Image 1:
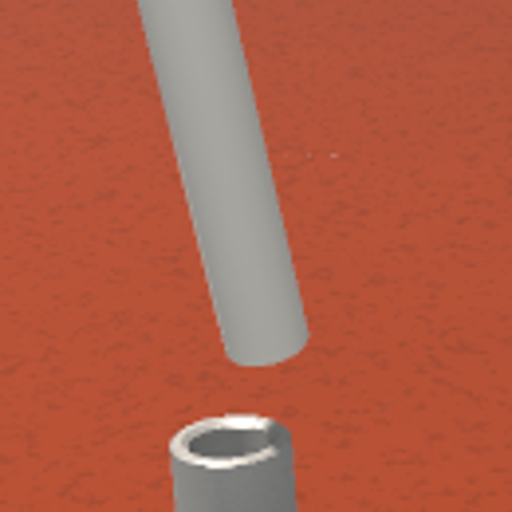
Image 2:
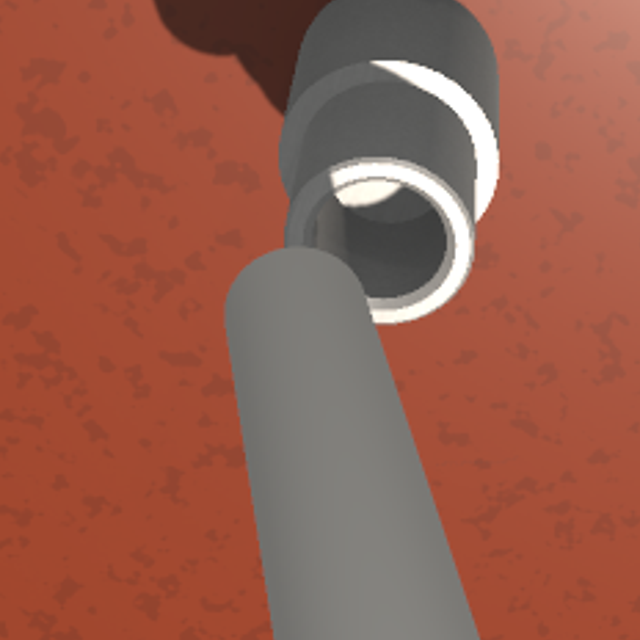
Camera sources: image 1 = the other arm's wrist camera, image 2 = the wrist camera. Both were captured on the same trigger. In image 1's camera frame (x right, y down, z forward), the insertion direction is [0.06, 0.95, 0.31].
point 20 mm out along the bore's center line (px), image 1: (219, 297)
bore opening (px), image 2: (379, 245)

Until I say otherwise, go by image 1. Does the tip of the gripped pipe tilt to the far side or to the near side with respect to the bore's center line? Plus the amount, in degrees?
10° to the far side

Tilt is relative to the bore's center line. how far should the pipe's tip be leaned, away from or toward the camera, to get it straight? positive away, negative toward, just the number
-10°

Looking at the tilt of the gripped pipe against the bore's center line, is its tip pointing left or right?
right
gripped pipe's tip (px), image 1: (267, 342)
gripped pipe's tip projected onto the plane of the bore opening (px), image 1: (273, 431)
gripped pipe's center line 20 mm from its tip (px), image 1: (235, 212)
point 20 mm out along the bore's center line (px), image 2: (365, 371)
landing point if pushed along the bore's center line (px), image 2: (310, 235)

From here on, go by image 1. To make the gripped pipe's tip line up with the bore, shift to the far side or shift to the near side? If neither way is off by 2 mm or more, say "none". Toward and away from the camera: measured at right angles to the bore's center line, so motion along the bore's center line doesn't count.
none

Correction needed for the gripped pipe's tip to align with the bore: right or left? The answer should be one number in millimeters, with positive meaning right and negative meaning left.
-5.8

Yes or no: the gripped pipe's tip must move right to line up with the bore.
no
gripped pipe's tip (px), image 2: (296, 313)
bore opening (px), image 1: (230, 438)
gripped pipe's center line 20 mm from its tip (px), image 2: (323, 425)

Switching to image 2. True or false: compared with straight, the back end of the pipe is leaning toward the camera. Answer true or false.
true

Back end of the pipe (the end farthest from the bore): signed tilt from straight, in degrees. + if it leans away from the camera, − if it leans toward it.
-9°
